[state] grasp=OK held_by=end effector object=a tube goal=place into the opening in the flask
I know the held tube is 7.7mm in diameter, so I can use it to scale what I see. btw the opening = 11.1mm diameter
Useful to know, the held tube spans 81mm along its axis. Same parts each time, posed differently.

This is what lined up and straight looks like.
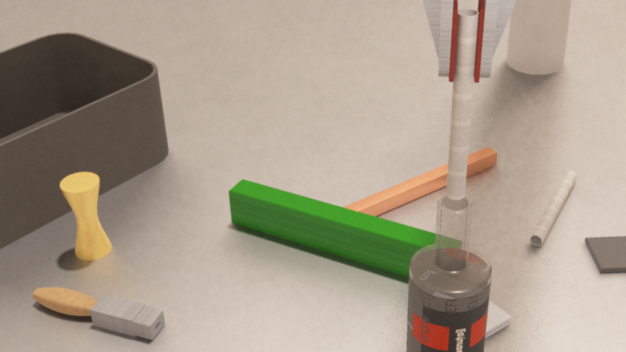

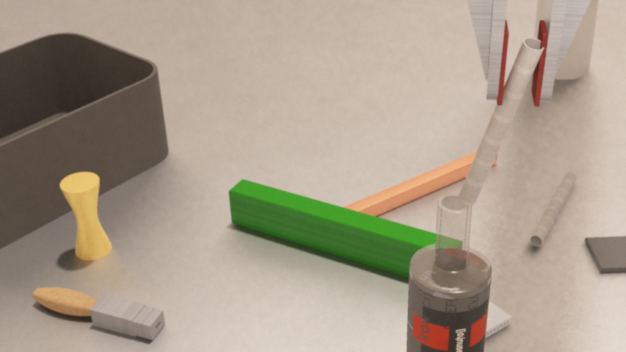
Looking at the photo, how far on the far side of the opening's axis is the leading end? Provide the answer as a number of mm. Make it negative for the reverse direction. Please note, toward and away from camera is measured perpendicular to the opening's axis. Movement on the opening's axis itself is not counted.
1
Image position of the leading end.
(467, 199)
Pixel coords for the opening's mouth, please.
(454, 202)
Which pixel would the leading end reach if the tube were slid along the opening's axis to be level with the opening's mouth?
(466, 201)
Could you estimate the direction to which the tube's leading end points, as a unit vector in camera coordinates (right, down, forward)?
[-0.17, 0.70, 0.69]

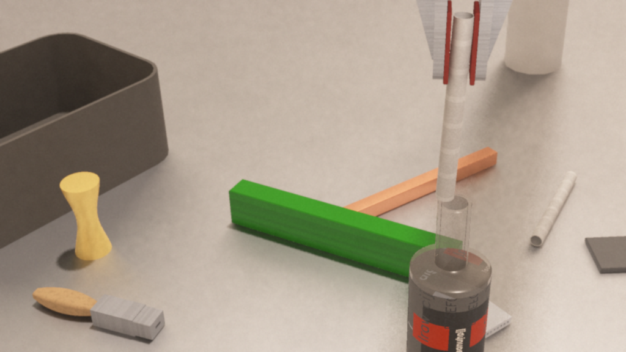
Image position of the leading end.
(444, 196)
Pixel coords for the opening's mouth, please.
(454, 202)
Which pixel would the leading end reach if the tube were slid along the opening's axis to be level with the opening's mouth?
(444, 202)
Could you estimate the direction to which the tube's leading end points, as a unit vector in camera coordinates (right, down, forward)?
[-0.01, 0.84, 0.54]

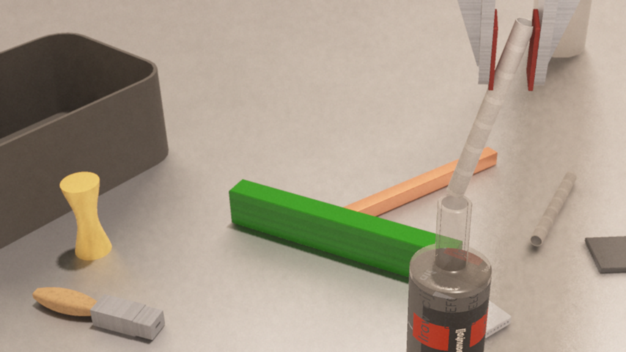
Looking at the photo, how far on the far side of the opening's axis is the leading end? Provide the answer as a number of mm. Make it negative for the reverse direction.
5
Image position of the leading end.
(455, 192)
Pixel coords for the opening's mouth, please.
(454, 202)
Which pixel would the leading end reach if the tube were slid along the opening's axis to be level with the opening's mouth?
(455, 195)
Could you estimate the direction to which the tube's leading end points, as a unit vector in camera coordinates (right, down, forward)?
[-0.23, 0.80, 0.56]

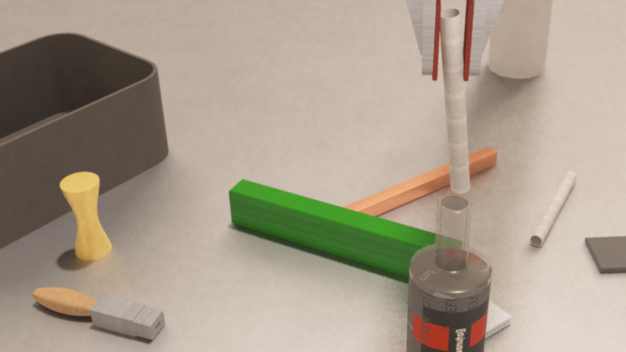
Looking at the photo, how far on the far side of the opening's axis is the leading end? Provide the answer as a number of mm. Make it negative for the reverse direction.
-3
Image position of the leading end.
(460, 187)
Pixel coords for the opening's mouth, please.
(454, 202)
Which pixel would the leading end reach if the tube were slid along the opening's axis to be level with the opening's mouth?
(458, 207)
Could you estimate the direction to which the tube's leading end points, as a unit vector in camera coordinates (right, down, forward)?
[0.15, 0.77, 0.62]

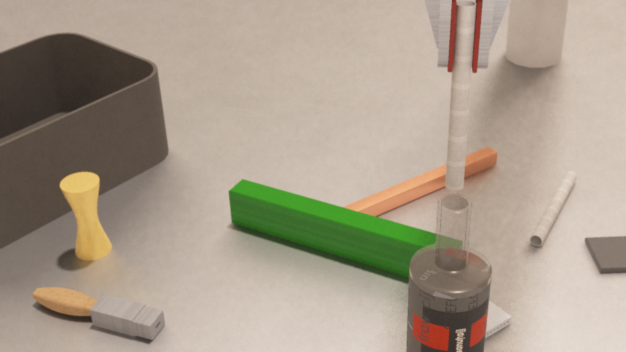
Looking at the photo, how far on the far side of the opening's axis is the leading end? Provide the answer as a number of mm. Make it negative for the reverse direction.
10
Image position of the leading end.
(454, 186)
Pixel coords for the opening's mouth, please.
(454, 202)
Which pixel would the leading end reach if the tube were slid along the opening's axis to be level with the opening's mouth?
(454, 189)
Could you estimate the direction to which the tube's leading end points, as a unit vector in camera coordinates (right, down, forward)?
[0.02, 0.88, 0.48]
